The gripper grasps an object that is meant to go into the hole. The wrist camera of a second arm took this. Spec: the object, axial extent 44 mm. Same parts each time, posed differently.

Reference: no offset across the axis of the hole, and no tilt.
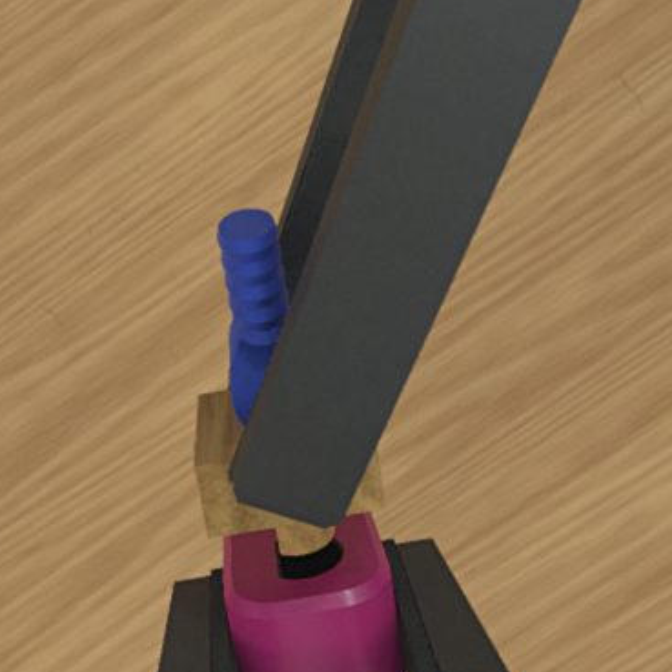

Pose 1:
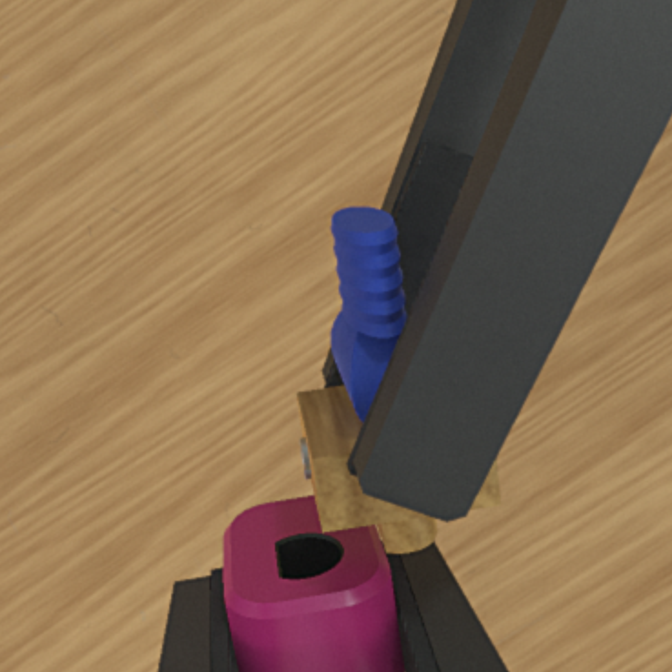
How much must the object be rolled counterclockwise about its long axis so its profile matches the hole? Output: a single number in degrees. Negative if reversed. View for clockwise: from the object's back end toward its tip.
0

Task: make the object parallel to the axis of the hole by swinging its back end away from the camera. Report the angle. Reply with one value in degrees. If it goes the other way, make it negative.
-2

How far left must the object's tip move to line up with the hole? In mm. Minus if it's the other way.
14
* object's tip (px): [401, 535]

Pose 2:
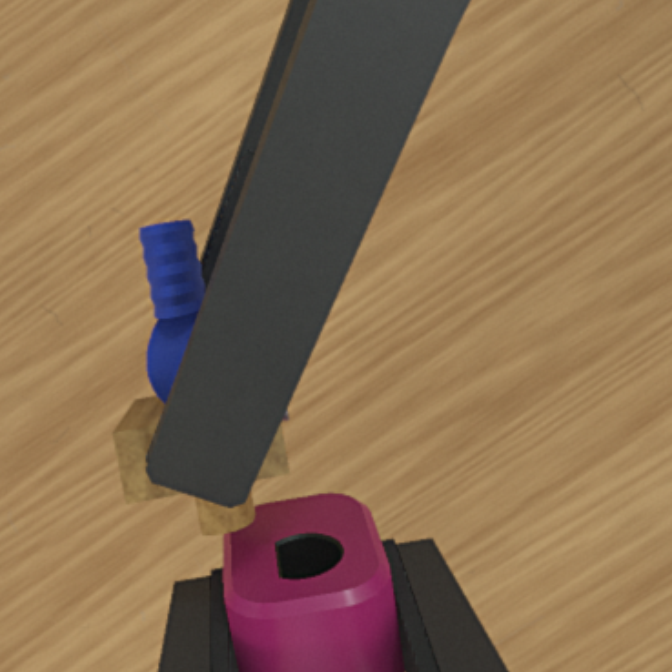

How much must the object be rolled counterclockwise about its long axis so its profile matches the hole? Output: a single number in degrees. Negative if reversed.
0

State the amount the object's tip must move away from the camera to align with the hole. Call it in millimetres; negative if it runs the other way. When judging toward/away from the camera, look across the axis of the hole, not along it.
-8

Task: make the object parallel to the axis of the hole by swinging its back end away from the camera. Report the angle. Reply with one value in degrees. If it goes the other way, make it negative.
-11

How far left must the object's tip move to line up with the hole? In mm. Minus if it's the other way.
-10
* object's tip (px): [222, 523]

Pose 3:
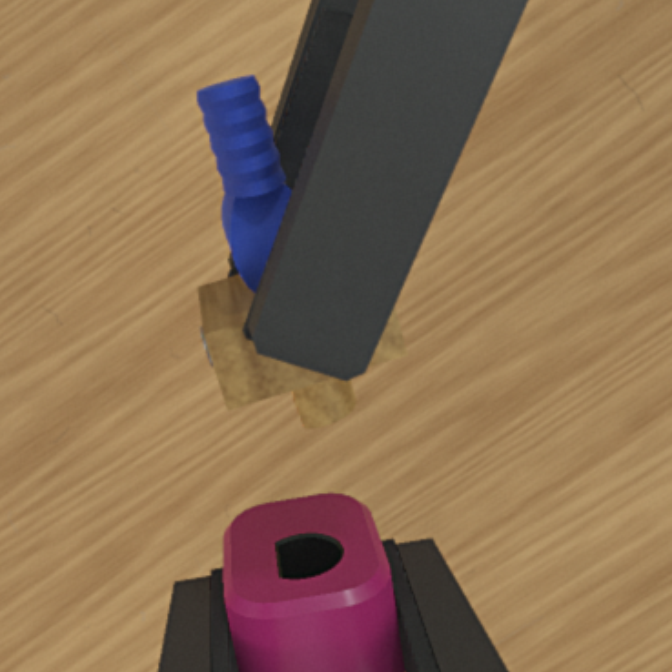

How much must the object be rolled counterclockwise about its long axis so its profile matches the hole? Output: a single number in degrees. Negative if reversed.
-3

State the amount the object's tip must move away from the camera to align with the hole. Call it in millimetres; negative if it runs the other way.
1

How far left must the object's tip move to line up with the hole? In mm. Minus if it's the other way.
5
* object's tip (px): [320, 412]

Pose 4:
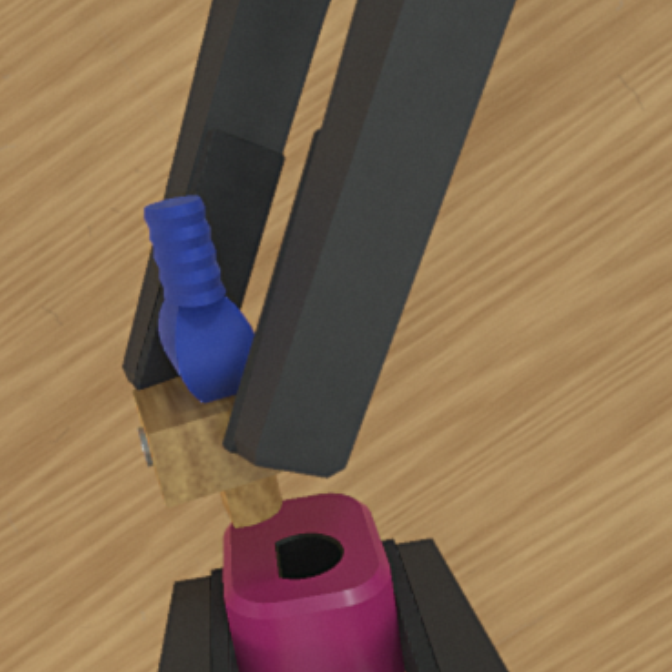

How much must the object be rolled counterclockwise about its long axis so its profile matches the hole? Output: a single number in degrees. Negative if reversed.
-11

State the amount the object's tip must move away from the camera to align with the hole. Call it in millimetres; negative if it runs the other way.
-3

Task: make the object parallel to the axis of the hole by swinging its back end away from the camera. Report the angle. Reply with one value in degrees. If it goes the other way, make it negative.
-5

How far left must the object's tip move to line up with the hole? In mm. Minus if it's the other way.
-6
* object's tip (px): [248, 511]

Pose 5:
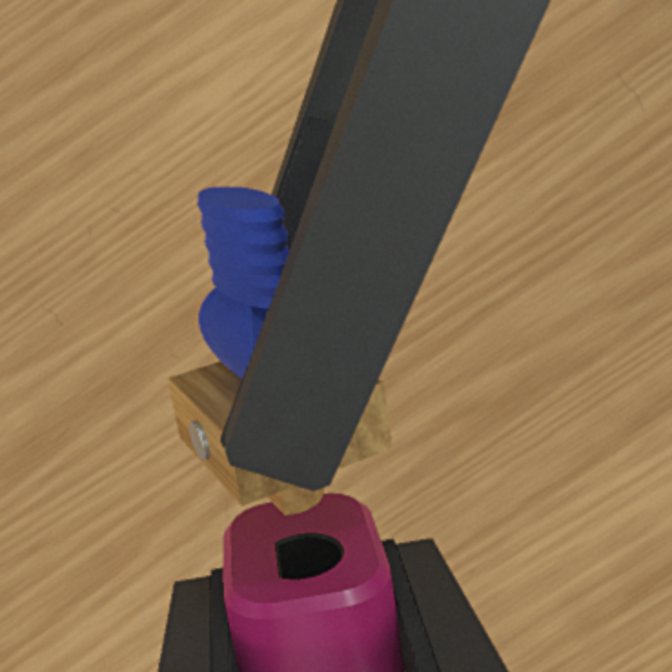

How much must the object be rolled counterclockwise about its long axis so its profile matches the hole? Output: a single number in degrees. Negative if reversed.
-21

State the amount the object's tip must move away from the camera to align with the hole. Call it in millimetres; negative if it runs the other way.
-6

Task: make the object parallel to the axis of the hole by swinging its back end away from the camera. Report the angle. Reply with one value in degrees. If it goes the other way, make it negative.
3

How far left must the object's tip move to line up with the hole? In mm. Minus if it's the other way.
0
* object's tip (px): [290, 496]

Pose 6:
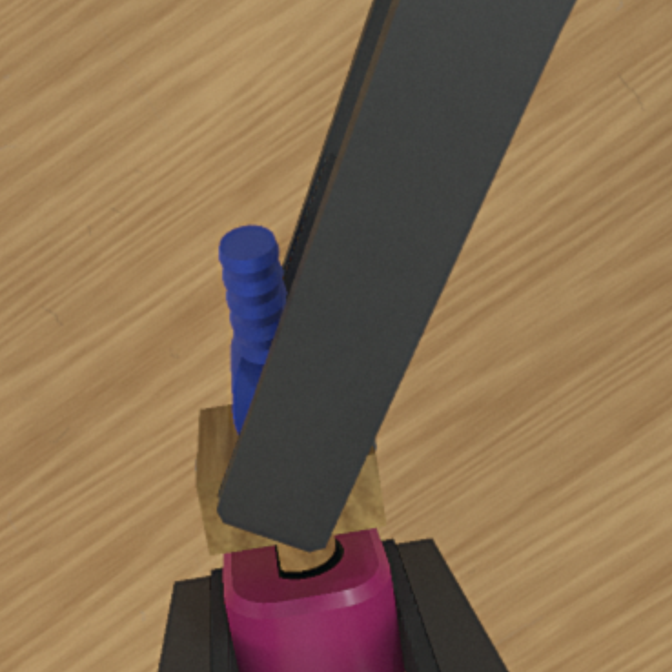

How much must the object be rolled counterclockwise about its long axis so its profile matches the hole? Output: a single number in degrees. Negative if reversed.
0

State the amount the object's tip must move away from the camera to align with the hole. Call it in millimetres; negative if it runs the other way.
0

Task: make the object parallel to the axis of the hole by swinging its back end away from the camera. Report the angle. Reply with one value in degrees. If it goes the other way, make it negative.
0

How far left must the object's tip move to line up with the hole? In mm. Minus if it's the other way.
0
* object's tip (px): [300, 551]

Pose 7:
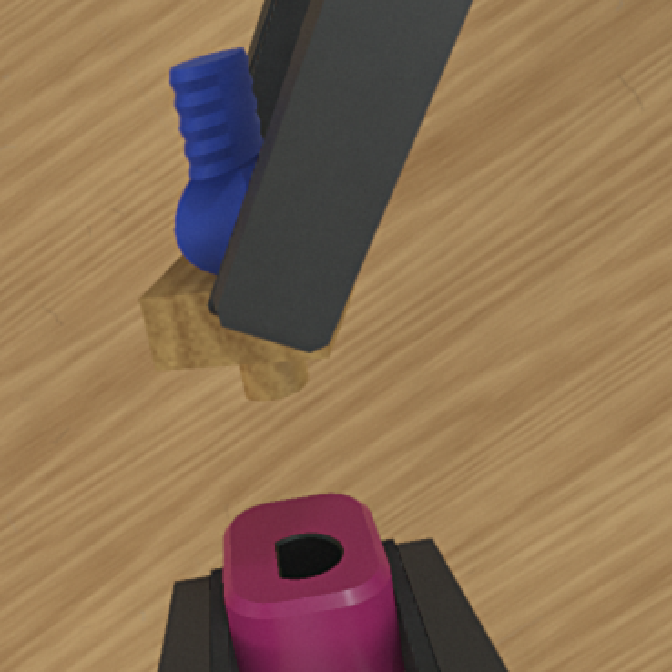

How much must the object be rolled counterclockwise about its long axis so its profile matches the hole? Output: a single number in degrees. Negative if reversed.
17

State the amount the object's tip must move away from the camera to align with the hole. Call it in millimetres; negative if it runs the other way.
-4

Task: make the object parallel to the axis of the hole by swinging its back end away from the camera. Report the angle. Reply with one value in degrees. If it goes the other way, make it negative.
3
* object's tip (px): [273, 385]
